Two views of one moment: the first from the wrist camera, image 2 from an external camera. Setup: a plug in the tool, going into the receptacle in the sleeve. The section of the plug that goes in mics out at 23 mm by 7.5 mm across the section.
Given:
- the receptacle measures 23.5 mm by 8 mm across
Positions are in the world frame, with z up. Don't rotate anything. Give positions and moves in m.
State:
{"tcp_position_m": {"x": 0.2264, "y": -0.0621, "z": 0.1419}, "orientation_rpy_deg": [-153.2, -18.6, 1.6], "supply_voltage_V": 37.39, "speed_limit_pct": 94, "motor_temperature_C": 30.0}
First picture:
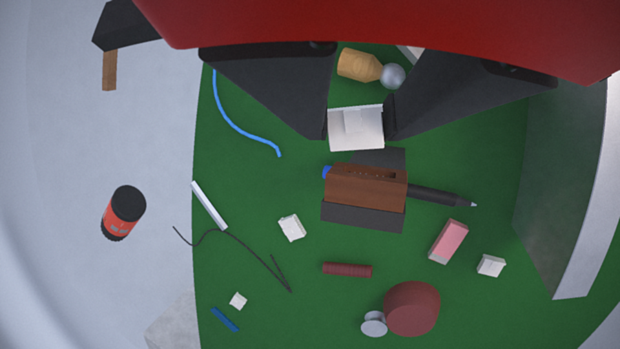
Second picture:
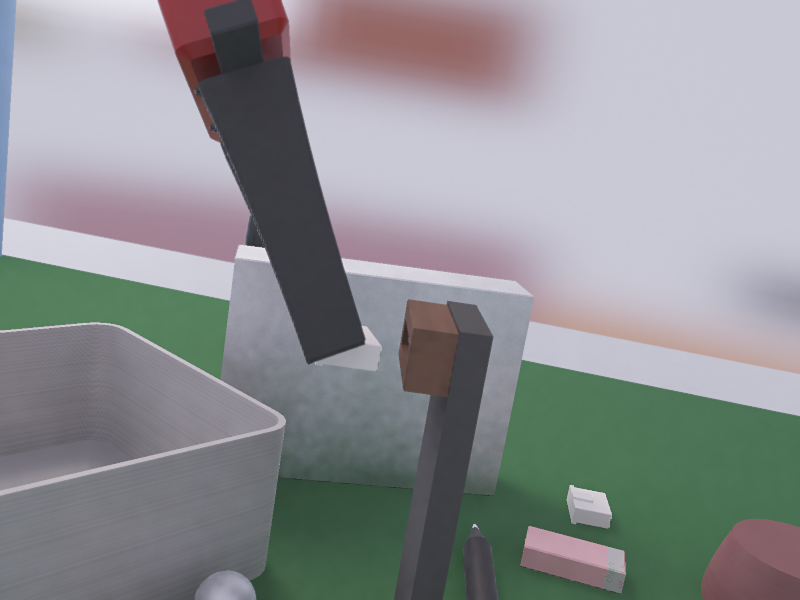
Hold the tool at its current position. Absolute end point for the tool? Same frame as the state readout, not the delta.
{"x": 0.2264, "y": -0.0621, "z": 0.1419}
